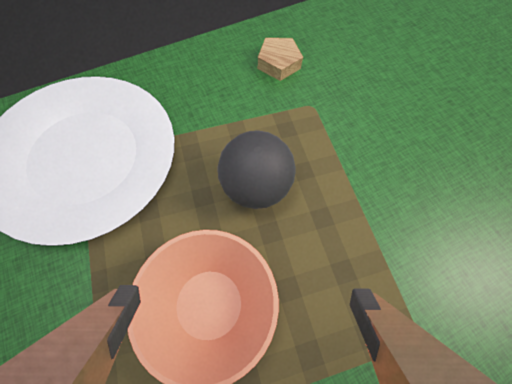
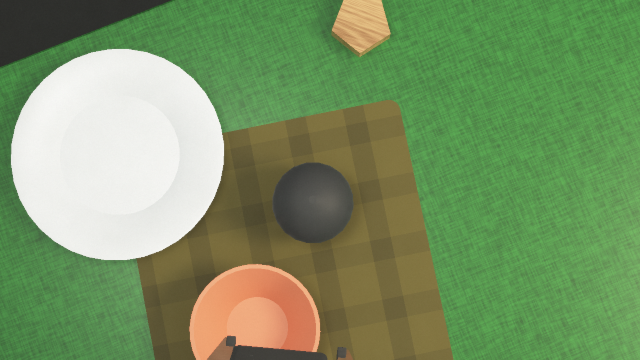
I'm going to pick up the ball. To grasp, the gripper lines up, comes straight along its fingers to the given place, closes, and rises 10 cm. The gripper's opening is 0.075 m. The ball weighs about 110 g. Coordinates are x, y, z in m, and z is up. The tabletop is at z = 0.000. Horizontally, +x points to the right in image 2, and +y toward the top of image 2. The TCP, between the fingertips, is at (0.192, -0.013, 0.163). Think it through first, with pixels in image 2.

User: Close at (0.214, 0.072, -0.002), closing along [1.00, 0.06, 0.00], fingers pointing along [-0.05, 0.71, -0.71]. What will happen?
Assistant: Open fingertips: (276, 240) and (358, 235)
Their height above the table: -0.002 m
Way in: a finger hits the bowl at (275, 275).
Answer: A finger hits the bowl on the way in.
